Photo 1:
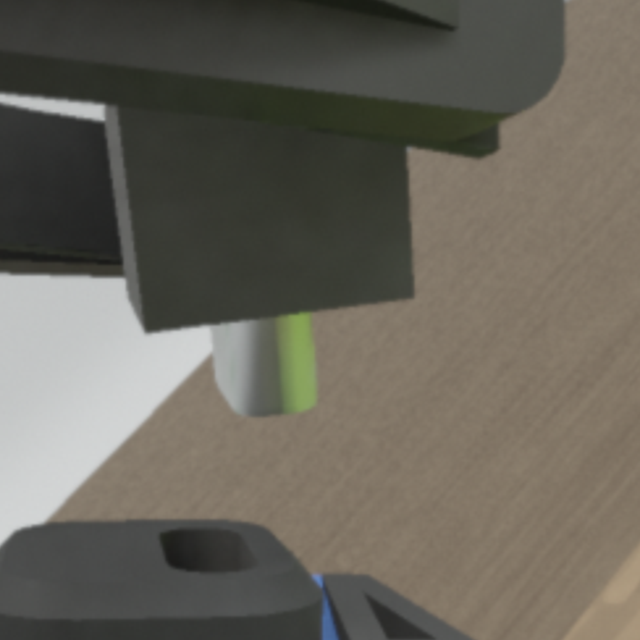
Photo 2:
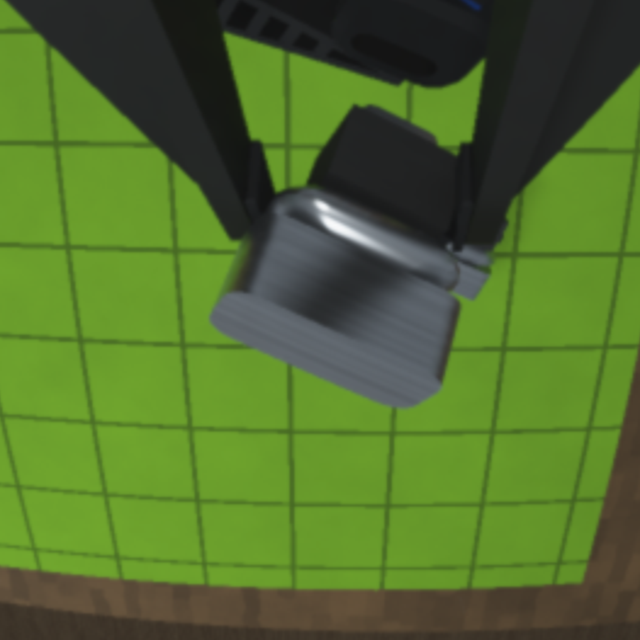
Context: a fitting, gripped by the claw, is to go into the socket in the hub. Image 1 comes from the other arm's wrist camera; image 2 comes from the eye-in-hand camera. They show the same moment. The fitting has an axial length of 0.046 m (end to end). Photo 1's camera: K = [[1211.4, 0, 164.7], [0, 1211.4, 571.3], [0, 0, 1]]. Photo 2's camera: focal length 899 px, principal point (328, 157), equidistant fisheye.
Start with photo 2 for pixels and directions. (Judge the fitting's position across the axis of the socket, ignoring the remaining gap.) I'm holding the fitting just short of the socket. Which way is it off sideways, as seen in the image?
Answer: Right.

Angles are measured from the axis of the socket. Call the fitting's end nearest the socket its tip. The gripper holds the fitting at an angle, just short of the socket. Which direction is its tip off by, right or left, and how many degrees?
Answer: Right, 4 degrees

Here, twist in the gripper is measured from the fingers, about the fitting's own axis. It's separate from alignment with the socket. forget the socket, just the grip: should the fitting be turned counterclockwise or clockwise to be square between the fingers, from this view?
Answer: counterclockwise

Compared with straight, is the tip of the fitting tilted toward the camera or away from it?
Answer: The tip is tilted 9° away from the camera.

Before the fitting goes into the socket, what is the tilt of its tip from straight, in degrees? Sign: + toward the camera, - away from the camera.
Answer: -9°

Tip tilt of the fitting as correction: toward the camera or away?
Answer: As correction, the tip should be tilted 9° toward the camera.

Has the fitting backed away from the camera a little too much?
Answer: Yes
